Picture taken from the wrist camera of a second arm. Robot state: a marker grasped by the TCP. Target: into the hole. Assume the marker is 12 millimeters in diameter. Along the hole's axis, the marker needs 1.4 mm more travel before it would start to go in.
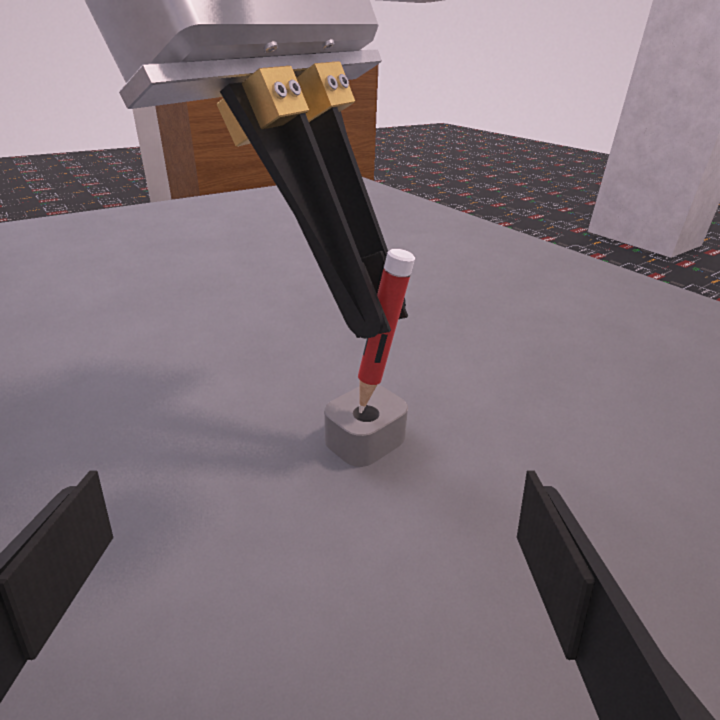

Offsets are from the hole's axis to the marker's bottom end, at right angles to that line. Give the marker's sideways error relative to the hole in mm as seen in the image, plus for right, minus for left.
-3 mm
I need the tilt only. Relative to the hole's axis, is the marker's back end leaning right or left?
Right
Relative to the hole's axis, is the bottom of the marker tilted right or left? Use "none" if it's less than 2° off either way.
Left
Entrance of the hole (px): (366, 413)
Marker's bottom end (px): (360, 412)
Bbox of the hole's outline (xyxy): [352, 405, 379, 422]
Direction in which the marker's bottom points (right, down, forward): [-0.20, 0.83, 0.52]
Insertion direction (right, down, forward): [-0.03, 0.84, 0.54]
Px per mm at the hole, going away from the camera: 1.2
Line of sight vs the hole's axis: 51.1°
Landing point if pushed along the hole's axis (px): (360, 414)
